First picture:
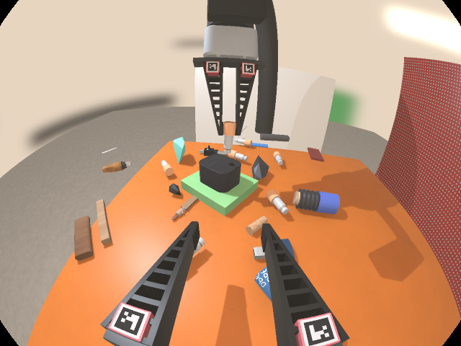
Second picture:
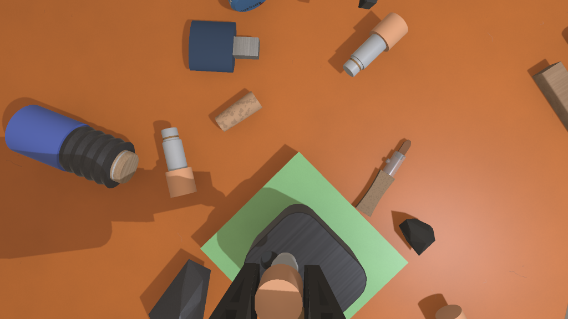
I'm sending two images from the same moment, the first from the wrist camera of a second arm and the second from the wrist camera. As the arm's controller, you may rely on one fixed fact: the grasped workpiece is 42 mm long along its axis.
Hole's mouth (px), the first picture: (232, 164)
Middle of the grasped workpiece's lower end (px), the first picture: (227, 152)
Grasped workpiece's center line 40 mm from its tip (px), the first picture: (229, 124)
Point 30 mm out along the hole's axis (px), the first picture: (233, 145)
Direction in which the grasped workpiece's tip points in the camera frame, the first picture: [-0.08, 0.86, 0.50]
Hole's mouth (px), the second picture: (269, 261)
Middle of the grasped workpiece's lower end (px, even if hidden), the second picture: (285, 262)
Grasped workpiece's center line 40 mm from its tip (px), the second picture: (278, 300)
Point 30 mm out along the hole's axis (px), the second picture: (265, 281)
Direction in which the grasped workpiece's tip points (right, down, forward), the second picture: [0.07, -0.02, 1.00]
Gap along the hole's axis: 22.7 mm
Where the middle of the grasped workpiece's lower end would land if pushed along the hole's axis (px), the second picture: (286, 249)
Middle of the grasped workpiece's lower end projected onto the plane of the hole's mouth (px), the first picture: (227, 166)

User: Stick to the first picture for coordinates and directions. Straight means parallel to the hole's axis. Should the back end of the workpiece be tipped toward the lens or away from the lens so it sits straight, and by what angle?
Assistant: Toward the lens, 2°

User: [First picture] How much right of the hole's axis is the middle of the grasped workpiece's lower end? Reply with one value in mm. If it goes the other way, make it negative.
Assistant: -7.9

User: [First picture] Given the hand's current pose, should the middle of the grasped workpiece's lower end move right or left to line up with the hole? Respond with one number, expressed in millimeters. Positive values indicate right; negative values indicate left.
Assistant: +7.9

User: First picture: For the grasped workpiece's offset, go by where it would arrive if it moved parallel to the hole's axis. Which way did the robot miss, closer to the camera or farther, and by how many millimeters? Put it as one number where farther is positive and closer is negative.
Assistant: -7.3 mm

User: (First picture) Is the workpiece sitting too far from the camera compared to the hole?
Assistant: No

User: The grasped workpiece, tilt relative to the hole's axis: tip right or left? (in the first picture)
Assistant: Left

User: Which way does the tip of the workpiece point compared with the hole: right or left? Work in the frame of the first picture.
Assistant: Left

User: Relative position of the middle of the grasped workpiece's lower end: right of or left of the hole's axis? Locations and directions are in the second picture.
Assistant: Right
